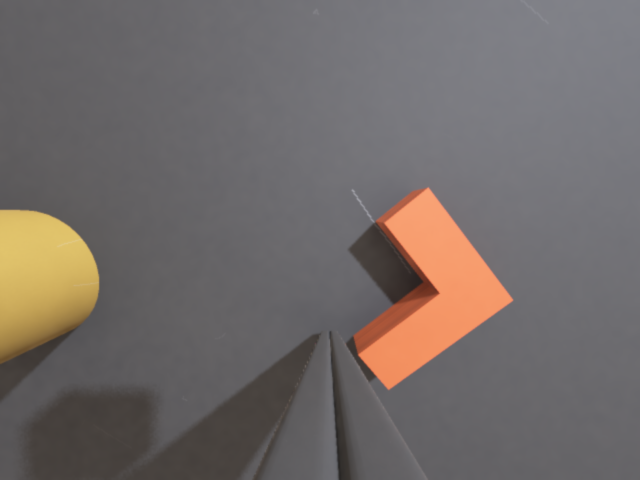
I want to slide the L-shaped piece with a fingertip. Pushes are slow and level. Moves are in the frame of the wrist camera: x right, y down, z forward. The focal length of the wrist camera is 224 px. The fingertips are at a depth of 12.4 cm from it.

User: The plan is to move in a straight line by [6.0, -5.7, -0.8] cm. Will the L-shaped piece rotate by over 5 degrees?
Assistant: Yes.

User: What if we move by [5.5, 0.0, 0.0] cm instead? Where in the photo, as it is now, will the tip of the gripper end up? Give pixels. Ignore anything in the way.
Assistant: [428, 337]

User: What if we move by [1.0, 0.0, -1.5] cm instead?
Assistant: [351, 350]
